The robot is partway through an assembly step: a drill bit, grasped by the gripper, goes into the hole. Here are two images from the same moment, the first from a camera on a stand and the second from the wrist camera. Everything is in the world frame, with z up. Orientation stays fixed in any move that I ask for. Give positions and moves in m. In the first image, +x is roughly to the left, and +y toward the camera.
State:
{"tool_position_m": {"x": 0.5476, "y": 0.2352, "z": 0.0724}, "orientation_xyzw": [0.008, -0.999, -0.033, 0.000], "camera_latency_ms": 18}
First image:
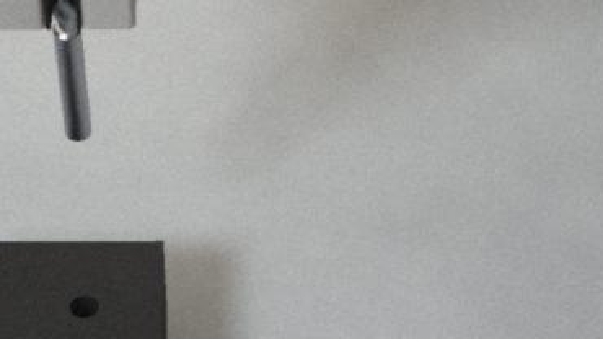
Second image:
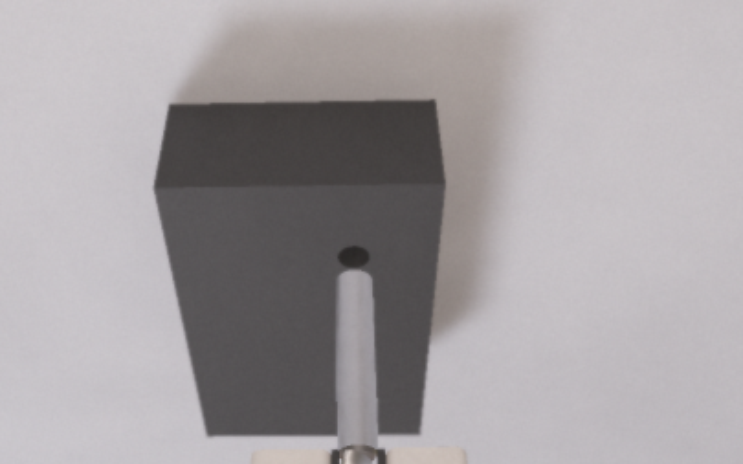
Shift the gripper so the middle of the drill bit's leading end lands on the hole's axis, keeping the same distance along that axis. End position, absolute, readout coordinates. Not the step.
{"x": 0.5472, "y": 0.2556, "z": 0.0724}
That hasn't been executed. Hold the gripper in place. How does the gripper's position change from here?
{"x": 0.0000, "y": 0.0000, "z": 0.0000}
